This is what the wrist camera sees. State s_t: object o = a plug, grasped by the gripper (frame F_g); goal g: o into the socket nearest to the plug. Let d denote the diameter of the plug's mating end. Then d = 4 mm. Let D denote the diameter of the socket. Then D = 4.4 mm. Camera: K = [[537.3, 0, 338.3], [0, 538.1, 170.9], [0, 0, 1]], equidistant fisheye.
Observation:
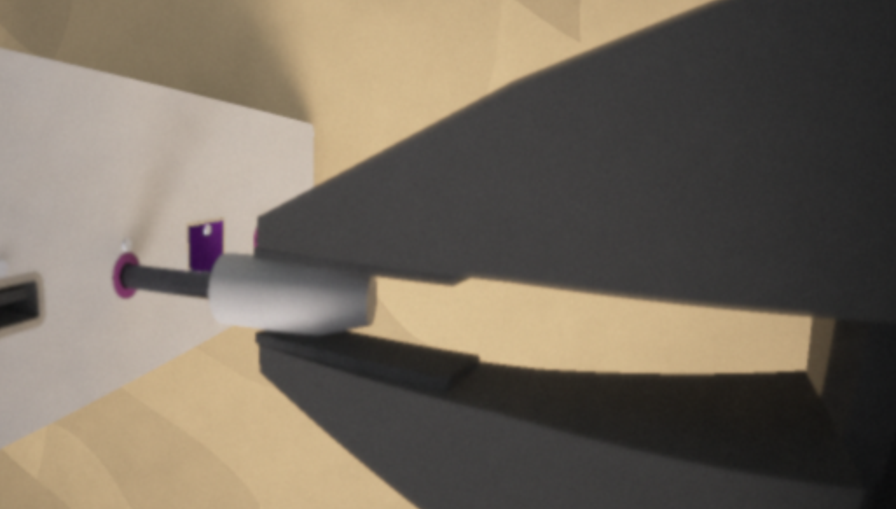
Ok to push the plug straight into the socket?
Yes. It's lined up and straight, so push it straight in.
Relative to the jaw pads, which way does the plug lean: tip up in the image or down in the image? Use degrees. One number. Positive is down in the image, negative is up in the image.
0
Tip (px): [127, 275]
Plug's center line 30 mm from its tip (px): [305, 295]
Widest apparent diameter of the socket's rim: 27 px
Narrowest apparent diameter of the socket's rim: 16 px
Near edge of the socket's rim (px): [118, 274]
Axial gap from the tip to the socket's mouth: 0.2 mm
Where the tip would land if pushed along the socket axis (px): [127, 275]
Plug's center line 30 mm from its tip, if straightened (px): [305, 295]
